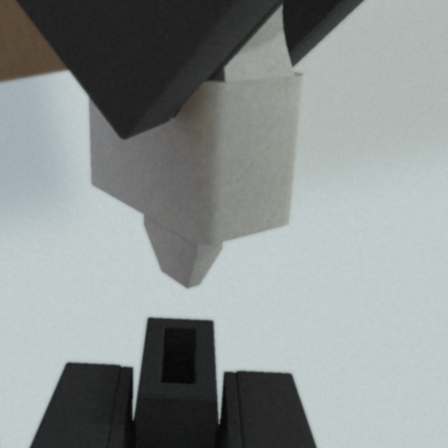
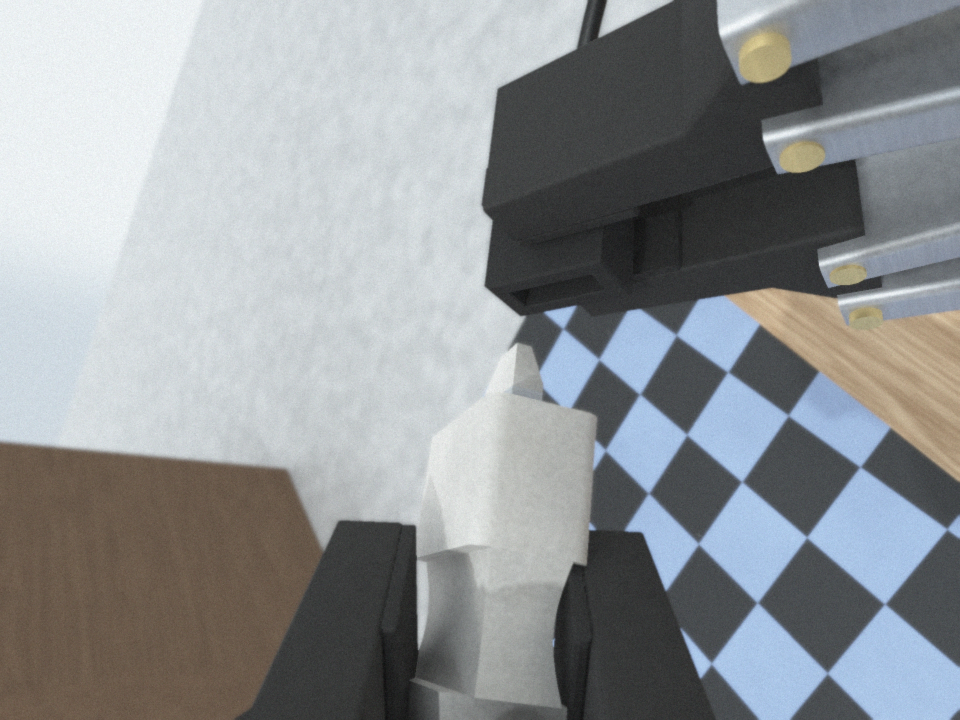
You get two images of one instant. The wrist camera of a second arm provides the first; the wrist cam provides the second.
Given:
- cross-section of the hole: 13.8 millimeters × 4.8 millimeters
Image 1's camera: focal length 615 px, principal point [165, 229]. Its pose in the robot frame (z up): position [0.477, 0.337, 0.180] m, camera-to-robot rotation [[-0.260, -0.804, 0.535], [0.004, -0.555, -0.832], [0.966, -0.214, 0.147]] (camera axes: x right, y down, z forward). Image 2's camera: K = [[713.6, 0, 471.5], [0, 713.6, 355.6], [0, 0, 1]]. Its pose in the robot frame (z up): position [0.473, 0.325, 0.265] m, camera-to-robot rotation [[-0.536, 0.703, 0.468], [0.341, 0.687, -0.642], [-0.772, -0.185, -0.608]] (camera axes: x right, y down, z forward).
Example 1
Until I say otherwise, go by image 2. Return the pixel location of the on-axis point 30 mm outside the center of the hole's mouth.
[541, 487]
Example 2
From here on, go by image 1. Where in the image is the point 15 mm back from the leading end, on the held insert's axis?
[182, 181]
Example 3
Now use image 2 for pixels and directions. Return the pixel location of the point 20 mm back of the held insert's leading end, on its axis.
[500, 482]
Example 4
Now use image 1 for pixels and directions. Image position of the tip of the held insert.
[180, 277]
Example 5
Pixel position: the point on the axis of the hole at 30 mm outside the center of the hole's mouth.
[187, 152]
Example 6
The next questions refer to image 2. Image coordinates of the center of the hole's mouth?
[556, 292]
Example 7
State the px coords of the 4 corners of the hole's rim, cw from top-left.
[509, 293], [591, 275], [605, 290], [525, 307]
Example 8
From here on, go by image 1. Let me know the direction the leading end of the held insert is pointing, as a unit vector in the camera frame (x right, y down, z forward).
[-0.02, 0.93, 0.37]
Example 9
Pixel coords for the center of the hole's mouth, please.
[179, 352]
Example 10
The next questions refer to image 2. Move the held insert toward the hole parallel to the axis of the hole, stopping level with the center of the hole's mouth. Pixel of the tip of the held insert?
[521, 300]
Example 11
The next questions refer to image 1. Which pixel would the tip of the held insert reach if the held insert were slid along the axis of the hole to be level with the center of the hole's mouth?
[178, 328]
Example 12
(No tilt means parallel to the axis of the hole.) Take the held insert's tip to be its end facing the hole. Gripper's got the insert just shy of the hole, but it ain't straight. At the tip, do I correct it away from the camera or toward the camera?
Away
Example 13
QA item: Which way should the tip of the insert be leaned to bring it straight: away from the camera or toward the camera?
The tip should be leaned 2° away from the camera.
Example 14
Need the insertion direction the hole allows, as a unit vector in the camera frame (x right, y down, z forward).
[-0.03, 0.92, 0.40]
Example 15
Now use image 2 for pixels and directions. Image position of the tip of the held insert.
[515, 352]
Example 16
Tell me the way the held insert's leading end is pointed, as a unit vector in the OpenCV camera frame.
[0.13, -0.92, 0.37]
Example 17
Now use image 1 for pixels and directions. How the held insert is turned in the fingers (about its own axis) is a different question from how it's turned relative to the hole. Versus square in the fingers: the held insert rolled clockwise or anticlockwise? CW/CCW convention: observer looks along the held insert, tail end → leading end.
Clockwise
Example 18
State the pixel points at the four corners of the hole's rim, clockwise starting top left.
[164, 326], [195, 327], [195, 383], [159, 381]
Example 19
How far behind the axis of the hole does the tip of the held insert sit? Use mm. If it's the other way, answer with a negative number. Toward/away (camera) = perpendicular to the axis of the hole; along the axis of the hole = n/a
+6.5
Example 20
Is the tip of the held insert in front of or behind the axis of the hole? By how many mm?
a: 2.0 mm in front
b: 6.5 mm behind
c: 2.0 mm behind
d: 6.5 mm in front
b
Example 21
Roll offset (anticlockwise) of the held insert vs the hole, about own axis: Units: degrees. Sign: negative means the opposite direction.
+36
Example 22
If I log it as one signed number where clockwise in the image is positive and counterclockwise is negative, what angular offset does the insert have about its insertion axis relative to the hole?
-36°
